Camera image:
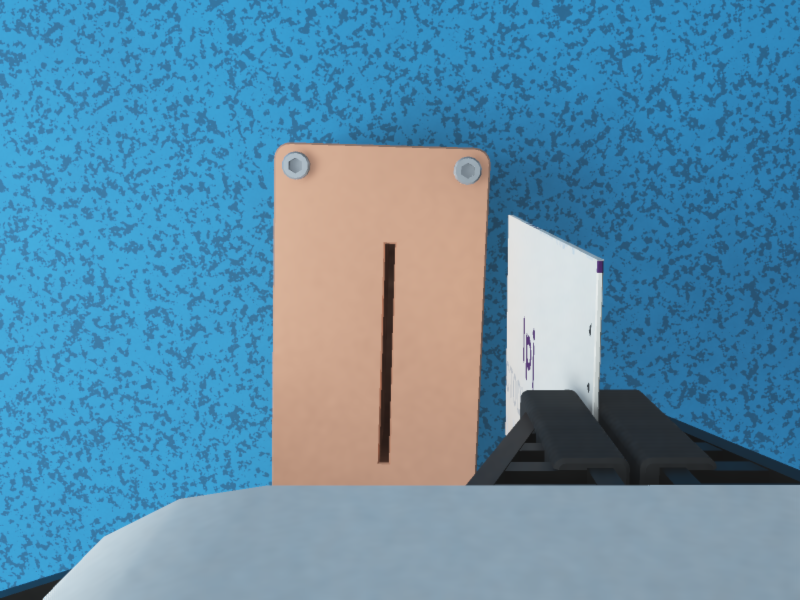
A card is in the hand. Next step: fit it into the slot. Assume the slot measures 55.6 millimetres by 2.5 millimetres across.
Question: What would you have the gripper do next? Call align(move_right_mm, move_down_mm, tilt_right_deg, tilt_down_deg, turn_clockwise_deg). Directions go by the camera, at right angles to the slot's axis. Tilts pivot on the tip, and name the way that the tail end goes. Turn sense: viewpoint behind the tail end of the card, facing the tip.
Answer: align(-29.5, 8.1, -2, -1, 2)
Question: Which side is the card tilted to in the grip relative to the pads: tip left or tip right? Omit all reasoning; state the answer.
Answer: left
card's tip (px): [508, 327]
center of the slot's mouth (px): [387, 355]
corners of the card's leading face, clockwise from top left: [508, 220], [512, 220], [509, 428], [505, 428]
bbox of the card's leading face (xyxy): [505, 220, 512, 428]
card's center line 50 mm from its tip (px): [546, 383]
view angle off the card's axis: 14°
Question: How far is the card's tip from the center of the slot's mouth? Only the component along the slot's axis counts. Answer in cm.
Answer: Unclear when looking along the axis: about 0.00 to 0.80 cm. A look from the side would help.
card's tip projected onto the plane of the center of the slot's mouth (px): [506, 323]
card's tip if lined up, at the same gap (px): [386, 359]
